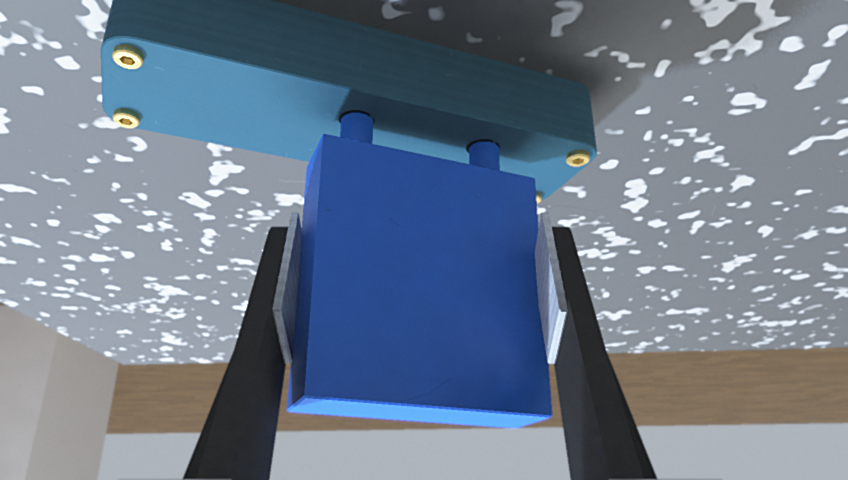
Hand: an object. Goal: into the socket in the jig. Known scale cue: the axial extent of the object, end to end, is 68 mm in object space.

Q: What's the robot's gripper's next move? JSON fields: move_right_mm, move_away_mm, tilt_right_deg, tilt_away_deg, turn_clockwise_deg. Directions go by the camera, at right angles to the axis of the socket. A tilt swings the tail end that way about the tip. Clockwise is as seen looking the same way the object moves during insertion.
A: {"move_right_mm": -0.2, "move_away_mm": 0.4, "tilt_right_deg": 0, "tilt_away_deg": 0, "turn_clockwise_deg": 0}
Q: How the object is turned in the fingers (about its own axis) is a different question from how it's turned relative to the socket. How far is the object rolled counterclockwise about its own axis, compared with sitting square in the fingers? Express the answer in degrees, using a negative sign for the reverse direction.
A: -21.7
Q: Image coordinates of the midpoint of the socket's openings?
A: [421, 134]
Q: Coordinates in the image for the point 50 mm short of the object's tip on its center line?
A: [422, 330]
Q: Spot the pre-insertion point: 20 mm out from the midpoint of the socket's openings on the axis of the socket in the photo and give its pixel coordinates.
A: [421, 206]
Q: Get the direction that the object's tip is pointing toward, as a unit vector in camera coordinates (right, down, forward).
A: [0.00, -0.91, 0.41]
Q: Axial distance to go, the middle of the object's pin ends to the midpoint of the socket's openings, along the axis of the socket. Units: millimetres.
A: 0 mm
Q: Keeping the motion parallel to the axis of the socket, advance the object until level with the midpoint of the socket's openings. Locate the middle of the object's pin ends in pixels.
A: [422, 133]
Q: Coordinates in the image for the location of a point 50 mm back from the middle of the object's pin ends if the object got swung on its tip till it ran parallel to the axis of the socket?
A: [422, 330]
